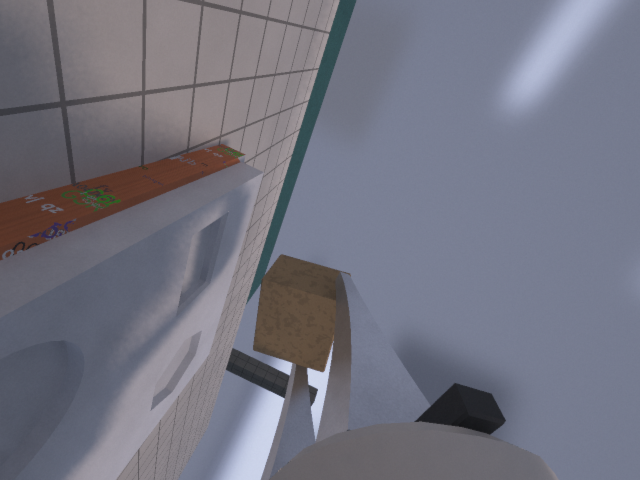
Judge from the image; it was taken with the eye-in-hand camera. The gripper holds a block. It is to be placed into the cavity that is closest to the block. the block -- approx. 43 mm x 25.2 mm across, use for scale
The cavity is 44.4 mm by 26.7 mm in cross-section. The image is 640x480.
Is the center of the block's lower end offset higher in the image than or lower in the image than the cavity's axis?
Lower
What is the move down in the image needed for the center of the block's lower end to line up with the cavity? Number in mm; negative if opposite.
-3.1
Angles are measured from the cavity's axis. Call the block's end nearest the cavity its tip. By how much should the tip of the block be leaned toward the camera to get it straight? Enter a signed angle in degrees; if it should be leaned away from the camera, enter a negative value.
7°
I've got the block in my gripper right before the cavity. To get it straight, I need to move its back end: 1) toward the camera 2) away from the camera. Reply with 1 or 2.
2
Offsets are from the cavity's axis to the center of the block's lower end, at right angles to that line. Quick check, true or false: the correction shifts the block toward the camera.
True
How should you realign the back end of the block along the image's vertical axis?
Tilt it down
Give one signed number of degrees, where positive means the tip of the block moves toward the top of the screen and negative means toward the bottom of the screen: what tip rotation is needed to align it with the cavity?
8
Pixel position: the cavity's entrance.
x=202, y=263
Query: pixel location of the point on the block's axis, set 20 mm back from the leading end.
x=304, y=312
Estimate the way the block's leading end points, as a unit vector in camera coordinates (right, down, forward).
[-0.96, -0.27, 0.10]
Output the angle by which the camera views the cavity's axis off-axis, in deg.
71
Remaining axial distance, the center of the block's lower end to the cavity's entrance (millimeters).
35.8 mm
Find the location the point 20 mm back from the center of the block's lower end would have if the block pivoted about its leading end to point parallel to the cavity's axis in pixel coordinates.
x=302, y=318
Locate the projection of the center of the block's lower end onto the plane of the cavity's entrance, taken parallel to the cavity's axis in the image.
x=202, y=270
